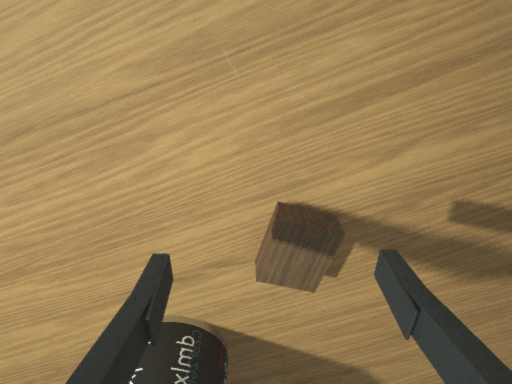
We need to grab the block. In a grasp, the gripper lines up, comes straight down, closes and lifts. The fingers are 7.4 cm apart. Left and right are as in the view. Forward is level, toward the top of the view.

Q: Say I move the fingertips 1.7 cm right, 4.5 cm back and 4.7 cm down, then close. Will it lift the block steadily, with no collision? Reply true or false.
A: true

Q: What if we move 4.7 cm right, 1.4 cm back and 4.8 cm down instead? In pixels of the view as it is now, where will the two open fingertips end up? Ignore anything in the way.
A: [286, 220] and [428, 218]

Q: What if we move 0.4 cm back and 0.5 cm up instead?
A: [171, 286] and [380, 281]

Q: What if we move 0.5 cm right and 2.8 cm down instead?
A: [195, 222] and [364, 219]

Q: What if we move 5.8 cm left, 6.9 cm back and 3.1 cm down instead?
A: [90, 326] and [227, 322]

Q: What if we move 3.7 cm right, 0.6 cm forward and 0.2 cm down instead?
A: [276, 248] and [478, 244]
